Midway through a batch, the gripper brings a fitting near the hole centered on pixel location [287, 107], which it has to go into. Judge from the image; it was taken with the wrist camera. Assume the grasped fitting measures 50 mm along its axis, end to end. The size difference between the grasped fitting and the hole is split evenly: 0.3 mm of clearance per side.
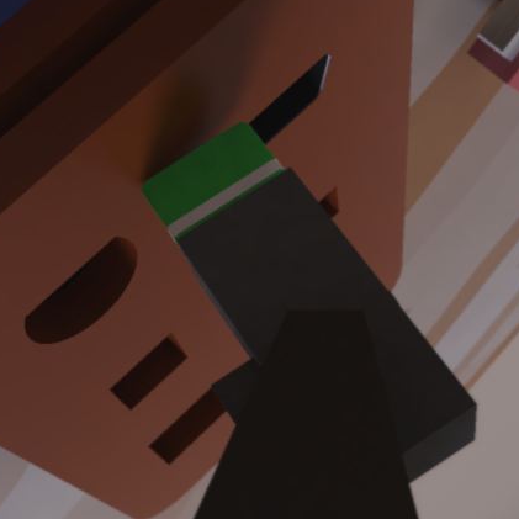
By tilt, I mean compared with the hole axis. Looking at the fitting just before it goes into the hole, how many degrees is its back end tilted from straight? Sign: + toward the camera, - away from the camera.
+9°
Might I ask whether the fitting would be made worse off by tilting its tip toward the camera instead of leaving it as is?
No
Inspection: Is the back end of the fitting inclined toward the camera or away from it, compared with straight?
The back end is inclined 9° toward the camera.
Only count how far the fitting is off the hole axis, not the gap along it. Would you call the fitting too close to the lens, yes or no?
Yes
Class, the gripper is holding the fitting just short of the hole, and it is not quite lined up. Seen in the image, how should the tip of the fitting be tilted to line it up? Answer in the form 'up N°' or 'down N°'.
down 9°
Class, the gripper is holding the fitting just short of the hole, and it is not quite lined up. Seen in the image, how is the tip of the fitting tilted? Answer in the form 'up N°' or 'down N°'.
up 9°
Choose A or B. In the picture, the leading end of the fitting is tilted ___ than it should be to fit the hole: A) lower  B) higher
B
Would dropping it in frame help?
No
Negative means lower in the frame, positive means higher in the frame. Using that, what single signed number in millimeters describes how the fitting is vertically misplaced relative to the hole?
-14.2 mm
